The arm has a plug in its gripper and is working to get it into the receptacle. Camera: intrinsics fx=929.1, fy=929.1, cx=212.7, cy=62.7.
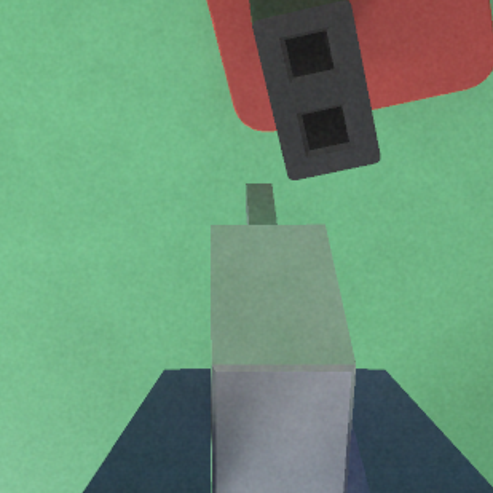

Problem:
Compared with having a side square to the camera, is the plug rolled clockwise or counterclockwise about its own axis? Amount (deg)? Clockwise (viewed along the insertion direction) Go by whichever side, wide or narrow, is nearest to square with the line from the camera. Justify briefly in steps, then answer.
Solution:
Across its tip, its midline runs from [245, 232] to [270, 232]
Square to the camera, that would run from [245, 233] to [270, 230]
So it's rolled about 6° clockwise
Answer: Clockwise, 6°

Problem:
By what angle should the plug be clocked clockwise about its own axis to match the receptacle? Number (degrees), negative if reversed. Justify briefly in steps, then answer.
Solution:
Across its tip, its midline runs from [245, 232] to [270, 232]
Matched to the receptacle, that would run from [245, 234] to [270, 229]
So it's rolled about 13° clockwise
Answer: -13

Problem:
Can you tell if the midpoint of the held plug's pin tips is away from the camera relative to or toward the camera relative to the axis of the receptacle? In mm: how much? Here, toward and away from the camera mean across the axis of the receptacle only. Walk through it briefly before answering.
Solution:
Tip at [257, 232], receptacle at [318, 94]
Gap along the axis ≈ 6.3 mm
Pushed straight in, it lands at [255, 198]
Its miss has a component of 93.1 px away from the camera
Scale that way ≈ 9.1 px/mm
Offset = 93.1 / 9.1 = 10.2 mm
Answer: Away, 10.2 mm
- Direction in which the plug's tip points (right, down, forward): [-0.01, -0.37, 0.93]
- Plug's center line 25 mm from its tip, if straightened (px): [275, 425]
